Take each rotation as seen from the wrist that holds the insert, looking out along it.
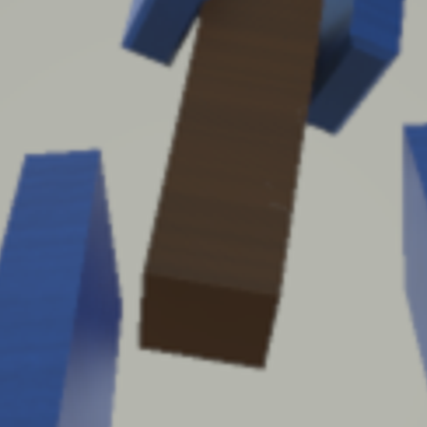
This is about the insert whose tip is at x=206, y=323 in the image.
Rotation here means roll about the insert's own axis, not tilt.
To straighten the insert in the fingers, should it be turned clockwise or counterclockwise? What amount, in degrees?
Counterclockwise, 18°
